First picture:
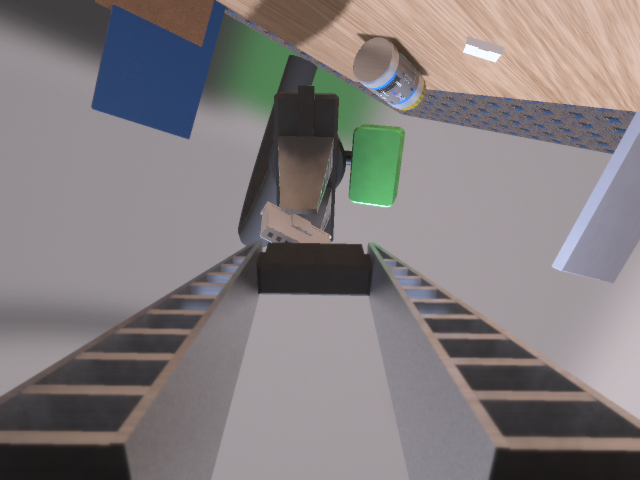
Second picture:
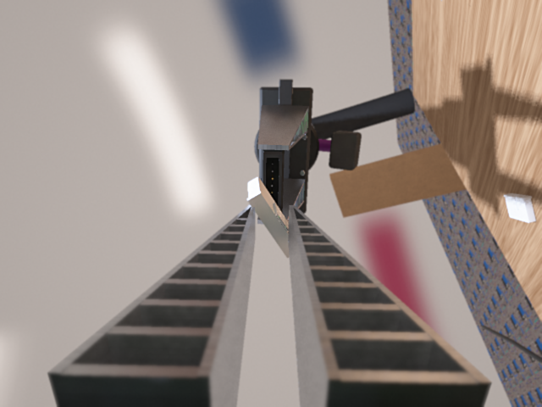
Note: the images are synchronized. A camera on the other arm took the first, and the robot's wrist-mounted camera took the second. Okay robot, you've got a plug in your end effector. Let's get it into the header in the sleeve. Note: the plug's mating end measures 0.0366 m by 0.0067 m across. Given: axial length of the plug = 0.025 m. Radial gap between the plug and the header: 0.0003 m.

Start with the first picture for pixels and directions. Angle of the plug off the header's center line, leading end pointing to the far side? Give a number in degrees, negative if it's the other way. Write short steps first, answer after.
Leading end at (298, 249)
20 mm back along its center line: (297, 228)
If it were straight, that would be at (300, 232)
The difference has a component of 3.3 px to the near side
At about 1.83 px/mm, that's 3.3 / 1.83 = 1.8 mm
Its tail end leans asin(1.8 / 20) = 5° that way, so its leading end points to the far side
=> 5

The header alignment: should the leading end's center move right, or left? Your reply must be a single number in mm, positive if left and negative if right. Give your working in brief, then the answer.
Leading end at (298, 249), header at (314, 254)
Gap along the axis ≈ 6.4 mm
Pushed straight in, it lands at (298, 255)
Its miss has a component of 16.7 px left
Scale that way ≈ 2.28 px/mm
Offset = 16.7 / 2.28 = 7.3 mm
=> -7.3

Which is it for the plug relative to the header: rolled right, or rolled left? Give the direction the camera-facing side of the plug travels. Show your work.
Across its leading end, its midline runs from (263, 231) to (331, 265)
Matched to the header, that would run from (258, 250) to (338, 248)
So it's rolled about 32° right
=> right

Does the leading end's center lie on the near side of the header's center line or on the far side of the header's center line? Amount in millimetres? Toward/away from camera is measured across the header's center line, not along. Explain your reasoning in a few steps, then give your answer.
The first picture: leading end at (298, 249), header at (314, 254)
The second picture: leading end at (270, 205), header at (272, 190)
Let g be the gap along the axis, d the offset away from the first picture's camera, and s the offset to the right in the first picture
s ≈ -7.3 mm
In the first picture it looks 2.1 mm out along the axis: 0.44 g - 0.9 d - 0.05 s = 2.1
In the second picture it looks -0.7 mm across the axis (right is positive): -1.0 d - 0.06 s = -0.7
Solving: g = 6.3 mm, d = 1.1 mm
=> 1.1 mm to the far side

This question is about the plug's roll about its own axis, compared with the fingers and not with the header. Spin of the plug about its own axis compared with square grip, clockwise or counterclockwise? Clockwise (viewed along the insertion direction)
counterclockwise
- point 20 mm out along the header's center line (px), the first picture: (315, 236)
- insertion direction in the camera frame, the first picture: [0.00, 0.40, -0.91]
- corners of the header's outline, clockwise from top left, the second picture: (266, 157), (279, 157), (277, 220), (265, 220)
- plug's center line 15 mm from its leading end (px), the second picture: (272, 217)
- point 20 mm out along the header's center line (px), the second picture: (271, 200)
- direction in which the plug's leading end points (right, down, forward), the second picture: [-0.08, -0.41, 0.91]
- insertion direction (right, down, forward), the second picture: [0.01, -0.32, 0.95]
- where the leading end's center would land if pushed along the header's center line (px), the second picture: (270, 202)
